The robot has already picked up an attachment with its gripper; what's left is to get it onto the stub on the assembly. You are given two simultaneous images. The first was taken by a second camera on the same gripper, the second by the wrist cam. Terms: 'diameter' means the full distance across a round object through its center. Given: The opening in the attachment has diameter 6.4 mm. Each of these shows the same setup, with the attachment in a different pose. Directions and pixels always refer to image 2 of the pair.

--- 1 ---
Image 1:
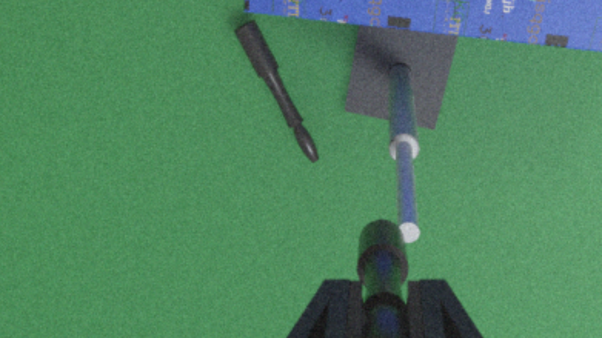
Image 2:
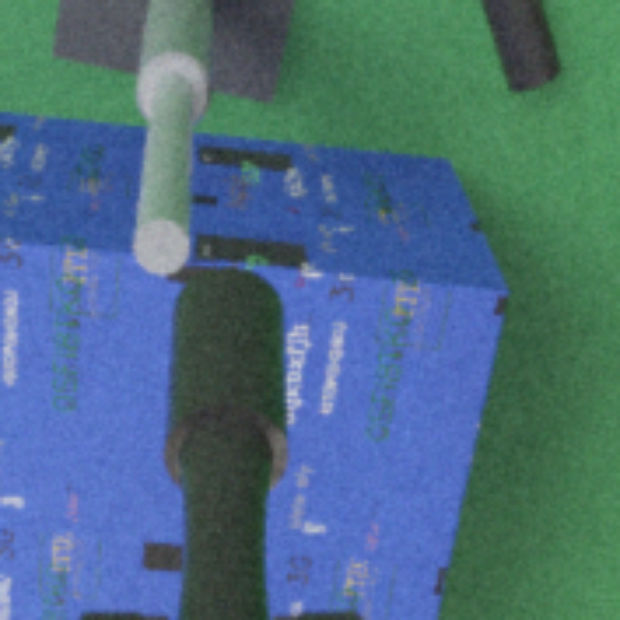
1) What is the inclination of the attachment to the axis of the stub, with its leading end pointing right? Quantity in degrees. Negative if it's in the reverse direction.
1

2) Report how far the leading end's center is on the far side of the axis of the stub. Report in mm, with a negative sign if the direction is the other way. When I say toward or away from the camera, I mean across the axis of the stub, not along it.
3

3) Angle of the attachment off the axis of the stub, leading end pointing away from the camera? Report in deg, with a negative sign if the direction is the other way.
-12
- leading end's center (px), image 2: (228, 315)
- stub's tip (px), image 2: (161, 247)
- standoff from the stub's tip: 11 mm

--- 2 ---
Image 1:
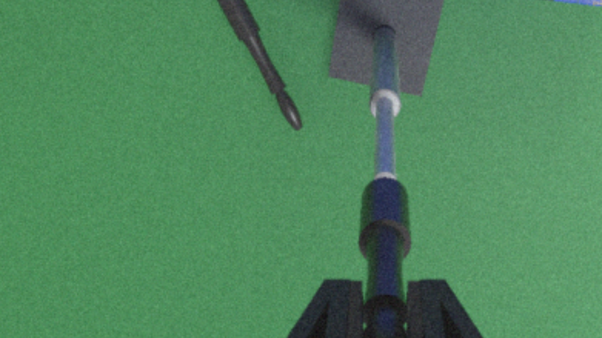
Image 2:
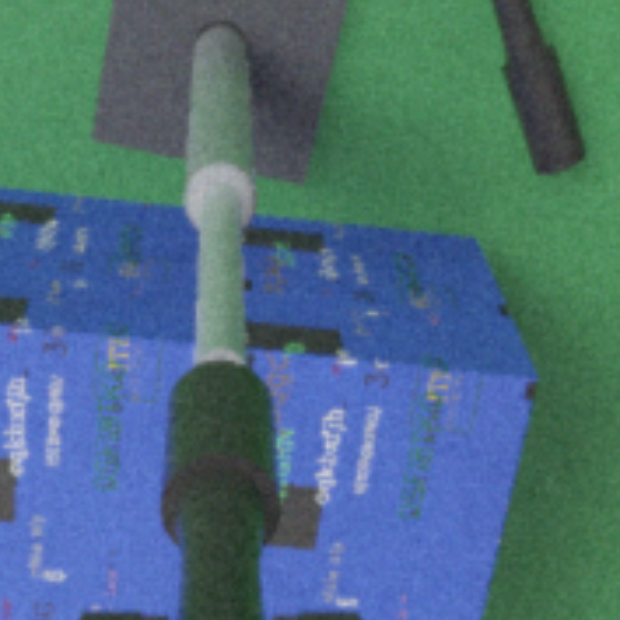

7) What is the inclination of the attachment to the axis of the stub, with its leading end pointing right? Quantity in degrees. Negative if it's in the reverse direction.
0

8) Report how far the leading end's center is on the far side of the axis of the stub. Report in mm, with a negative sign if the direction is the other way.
0

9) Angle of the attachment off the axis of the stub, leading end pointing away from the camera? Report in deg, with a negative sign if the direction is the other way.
0
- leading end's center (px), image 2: (220, 409)
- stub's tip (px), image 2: (220, 374)
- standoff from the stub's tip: 10 mm

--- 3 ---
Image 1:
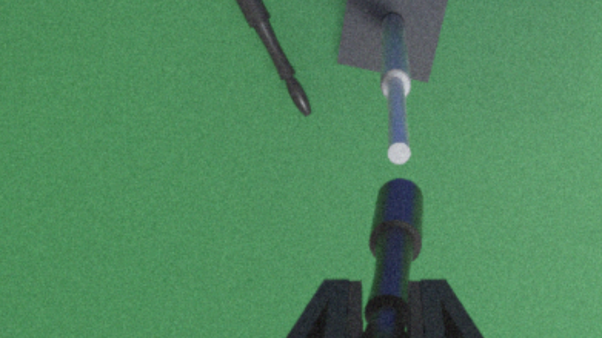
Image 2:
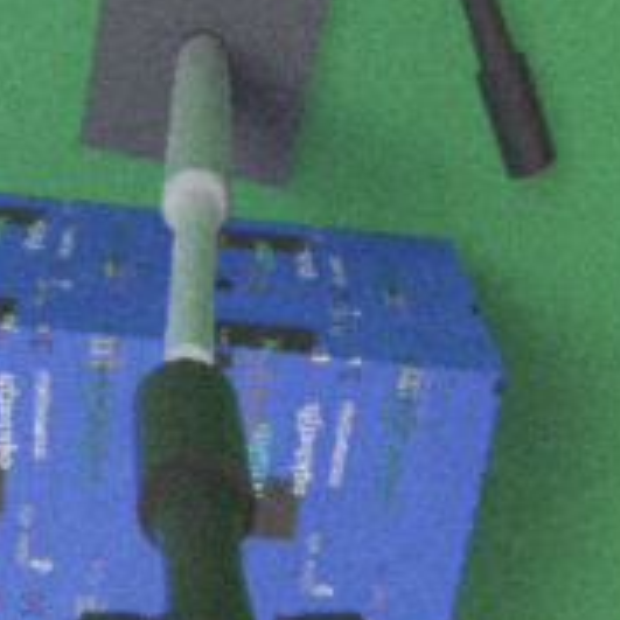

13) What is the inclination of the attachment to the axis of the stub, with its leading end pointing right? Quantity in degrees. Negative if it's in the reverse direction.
-4

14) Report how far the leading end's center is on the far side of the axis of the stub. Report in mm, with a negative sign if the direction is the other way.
-4

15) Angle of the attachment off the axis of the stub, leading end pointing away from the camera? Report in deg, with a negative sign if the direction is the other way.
0
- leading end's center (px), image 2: (185, 407)
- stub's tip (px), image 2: (188, 368)
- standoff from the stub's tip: 21 mm
